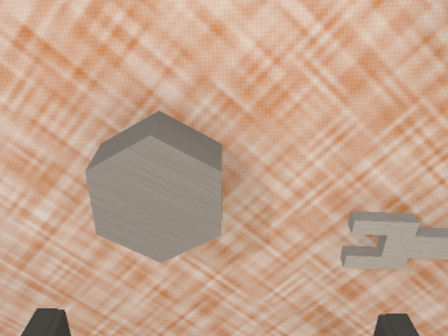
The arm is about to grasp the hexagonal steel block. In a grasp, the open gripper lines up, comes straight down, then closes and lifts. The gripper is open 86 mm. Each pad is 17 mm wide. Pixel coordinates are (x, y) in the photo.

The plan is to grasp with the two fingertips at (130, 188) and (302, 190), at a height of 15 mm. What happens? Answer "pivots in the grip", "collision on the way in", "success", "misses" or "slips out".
collision on the way in
